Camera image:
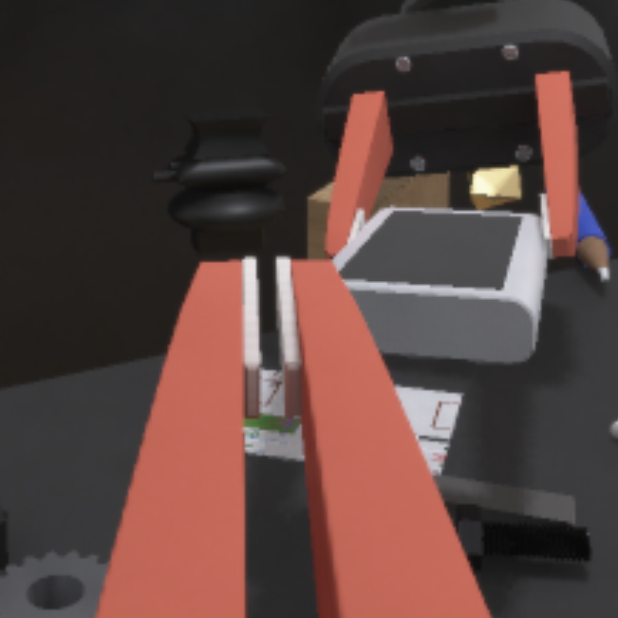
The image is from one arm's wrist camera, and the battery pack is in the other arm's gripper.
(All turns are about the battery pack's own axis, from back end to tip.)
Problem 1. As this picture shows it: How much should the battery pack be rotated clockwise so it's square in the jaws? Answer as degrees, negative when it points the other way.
-7.3
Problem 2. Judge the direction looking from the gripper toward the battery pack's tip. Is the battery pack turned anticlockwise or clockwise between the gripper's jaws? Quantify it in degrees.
Anticlockwise, 7.3°
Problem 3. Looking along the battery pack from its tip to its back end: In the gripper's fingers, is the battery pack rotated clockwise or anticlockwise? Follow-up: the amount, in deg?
Clockwise, 7.3°
